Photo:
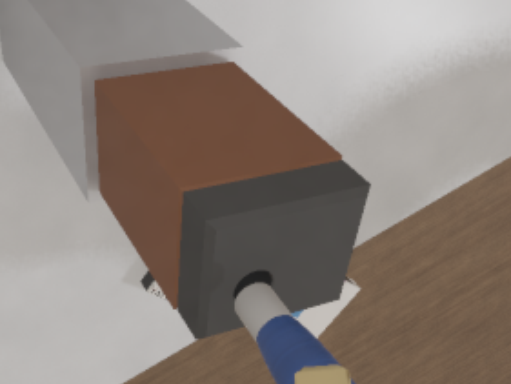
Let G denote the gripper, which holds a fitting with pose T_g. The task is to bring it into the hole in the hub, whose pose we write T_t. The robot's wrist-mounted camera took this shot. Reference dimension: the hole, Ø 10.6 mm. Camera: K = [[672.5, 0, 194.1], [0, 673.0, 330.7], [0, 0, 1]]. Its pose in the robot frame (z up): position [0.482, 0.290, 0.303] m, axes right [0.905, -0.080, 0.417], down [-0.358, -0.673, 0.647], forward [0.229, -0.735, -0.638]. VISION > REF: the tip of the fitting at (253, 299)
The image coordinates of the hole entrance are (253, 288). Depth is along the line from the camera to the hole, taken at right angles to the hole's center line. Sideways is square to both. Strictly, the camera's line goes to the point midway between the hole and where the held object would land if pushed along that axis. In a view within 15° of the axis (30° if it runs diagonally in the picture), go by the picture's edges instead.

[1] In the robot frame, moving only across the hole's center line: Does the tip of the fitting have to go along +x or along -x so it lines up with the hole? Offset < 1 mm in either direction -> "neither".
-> +x
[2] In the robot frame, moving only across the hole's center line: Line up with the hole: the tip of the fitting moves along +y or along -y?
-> -y
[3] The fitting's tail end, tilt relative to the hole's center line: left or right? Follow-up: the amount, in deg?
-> 1 degree left
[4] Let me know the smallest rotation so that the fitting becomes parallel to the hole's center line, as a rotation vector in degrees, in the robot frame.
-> [2, 2, 0]
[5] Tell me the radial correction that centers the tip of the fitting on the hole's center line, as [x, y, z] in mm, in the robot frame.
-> [3.7, -3.9, 0.0]
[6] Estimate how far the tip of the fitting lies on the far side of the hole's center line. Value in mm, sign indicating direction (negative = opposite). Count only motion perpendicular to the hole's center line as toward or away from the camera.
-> -5
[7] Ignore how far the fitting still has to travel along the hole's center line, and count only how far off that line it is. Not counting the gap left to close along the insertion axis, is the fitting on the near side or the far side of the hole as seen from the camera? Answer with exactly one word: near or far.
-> near
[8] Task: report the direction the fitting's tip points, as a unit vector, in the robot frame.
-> [0.04, -0.04, -1.00]
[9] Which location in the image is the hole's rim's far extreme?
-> (261, 299)
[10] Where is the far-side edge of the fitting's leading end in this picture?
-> (261, 309)
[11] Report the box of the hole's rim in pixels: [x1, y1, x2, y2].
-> [234, 271, 272, 305]
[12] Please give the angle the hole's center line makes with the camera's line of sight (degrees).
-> 50
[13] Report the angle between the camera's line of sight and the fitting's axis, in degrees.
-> 48
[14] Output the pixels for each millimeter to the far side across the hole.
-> 2.6
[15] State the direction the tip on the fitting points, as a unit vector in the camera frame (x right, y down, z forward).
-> [-0.38, -0.64, 0.67]
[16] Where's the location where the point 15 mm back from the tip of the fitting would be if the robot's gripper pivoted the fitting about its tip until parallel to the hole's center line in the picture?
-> (285, 341)
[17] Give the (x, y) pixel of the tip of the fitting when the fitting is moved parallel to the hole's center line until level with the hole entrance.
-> (239, 282)
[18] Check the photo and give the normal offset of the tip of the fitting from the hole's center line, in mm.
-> 5
